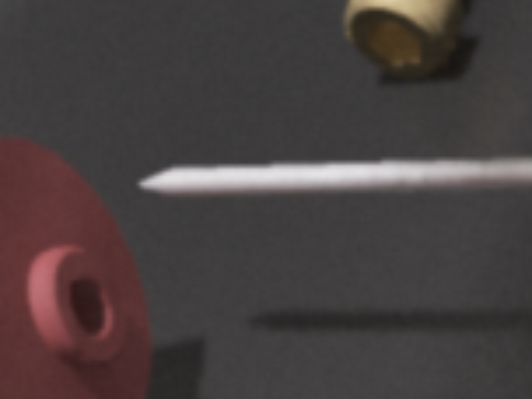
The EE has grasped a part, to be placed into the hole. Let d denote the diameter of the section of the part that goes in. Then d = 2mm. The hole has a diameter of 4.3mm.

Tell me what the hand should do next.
Tilt the part's rear end 10 degrees toward the top of the picture and 11 degrees further from the camera, pivoting on its tip. Shift the part 8 mm toward the bottom of the picture and 10 mm nearer to the camera. Then guide it straight in.
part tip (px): (142, 184)
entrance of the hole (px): (90, 306)
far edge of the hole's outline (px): (106, 301)
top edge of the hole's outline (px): (80, 277)
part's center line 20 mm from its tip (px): (358, 178)
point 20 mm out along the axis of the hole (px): (330, 247)
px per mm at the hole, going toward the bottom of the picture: 14.1
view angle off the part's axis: 48 degrees
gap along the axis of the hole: 2 mm
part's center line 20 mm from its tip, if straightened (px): (374, 124)
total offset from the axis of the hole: 12 mm
